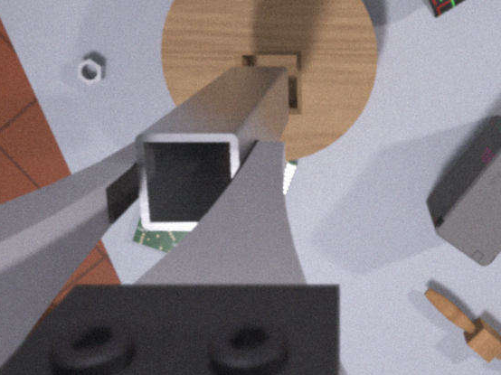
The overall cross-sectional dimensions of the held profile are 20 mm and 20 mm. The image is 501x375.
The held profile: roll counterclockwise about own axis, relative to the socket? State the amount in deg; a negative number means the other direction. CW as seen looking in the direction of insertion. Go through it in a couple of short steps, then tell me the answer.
Across its tip, its midline runs from (230, 94) to (288, 94)
Matched to the socket, that would run from (230, 94) to (288, 94)
So it's rolled about 0°
Answer: 0

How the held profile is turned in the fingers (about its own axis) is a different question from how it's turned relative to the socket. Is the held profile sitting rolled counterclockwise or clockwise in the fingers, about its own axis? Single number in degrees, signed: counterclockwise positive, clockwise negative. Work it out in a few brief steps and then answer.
Across its tip, its midline runs from (230, 94) to (288, 94)
Square in the fingers, that would run from (230, 94) to (288, 94)
So it's rolled about 0°
Answer: 0
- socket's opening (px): (269, 82)
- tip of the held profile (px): (259, 94)
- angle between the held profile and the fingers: 0°
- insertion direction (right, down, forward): [0.00, -0.23, 0.97]
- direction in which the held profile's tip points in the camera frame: [0.00, -0.23, 0.97]

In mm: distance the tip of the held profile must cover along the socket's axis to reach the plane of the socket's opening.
Can't tell exactly when looking along the axis: roughly 18 to 42 mm. A look from the side would help.
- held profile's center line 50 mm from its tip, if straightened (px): (232, 129)
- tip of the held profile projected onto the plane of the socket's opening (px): (269, 82)
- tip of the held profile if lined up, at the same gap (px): (259, 94)
